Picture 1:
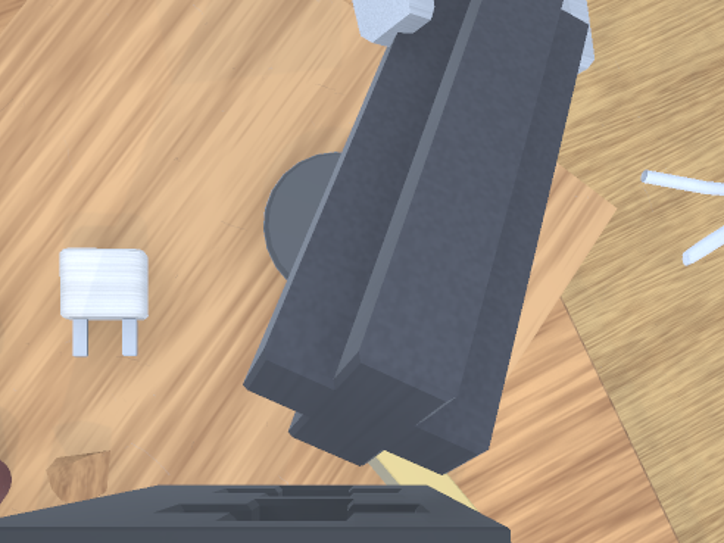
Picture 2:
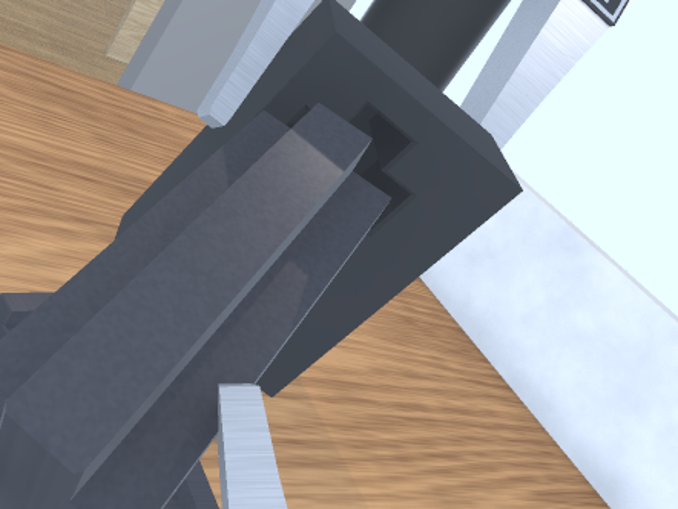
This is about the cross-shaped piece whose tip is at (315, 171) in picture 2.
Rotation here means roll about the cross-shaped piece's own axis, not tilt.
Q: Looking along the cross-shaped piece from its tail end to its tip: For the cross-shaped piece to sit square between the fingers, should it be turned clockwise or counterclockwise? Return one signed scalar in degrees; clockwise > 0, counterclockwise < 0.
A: -20
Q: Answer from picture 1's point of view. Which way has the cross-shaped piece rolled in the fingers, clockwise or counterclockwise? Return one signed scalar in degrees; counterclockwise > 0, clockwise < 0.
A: 20
